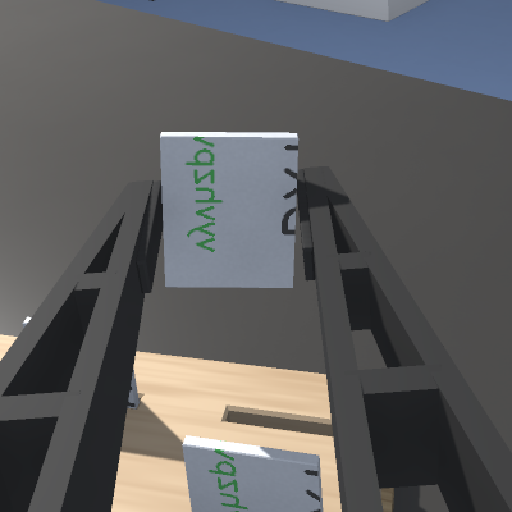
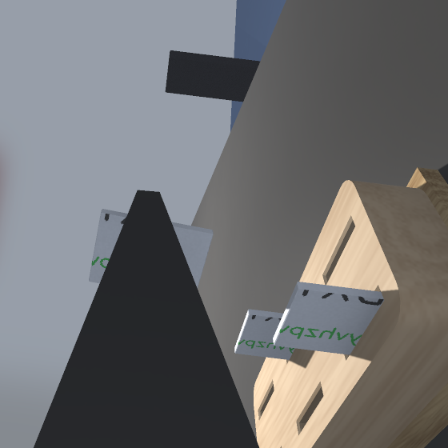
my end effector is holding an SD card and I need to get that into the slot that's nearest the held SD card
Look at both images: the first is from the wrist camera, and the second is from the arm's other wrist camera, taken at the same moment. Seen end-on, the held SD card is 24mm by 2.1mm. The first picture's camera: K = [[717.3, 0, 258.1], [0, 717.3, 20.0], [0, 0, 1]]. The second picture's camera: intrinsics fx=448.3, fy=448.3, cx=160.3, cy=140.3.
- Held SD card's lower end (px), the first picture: (229, 284)
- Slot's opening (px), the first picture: (283, 421)
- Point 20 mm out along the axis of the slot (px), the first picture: (276, 345)
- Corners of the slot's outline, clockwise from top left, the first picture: (228, 407), (342, 423), (341, 435), (225, 419)
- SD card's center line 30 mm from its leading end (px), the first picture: (229, 144)
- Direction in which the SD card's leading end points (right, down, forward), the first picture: [-0.01, 0.94, 0.34]
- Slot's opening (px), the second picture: (337, 252)
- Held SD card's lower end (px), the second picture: (203, 266)
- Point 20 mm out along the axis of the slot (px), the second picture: (269, 243)
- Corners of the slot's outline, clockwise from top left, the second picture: (350, 218), (353, 226), (325, 283), (323, 275)
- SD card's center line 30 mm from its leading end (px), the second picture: (101, 247)
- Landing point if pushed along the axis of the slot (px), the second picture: (334, 282)
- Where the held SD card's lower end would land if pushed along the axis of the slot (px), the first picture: (245, 439)
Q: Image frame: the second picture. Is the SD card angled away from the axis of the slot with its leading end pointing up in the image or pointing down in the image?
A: Down
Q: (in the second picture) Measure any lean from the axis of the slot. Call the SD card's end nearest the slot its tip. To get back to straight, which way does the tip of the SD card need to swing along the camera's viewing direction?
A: Toward the camera
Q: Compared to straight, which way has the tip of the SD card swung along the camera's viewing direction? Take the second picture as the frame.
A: Away from the camera
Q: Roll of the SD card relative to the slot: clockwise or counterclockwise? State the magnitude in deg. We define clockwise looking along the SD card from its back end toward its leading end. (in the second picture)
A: Counterclockwise, 13.4°
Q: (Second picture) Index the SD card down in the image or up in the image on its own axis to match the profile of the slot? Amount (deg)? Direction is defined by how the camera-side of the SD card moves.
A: Down, 13.4°
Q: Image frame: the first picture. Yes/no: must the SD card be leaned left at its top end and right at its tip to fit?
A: yes
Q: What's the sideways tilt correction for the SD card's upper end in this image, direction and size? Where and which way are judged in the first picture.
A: Left, 5.0°
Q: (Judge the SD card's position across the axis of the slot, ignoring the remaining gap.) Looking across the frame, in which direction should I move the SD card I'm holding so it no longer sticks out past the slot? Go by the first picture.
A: To the right.
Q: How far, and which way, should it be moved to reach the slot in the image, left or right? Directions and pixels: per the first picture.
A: 8.1 mm right
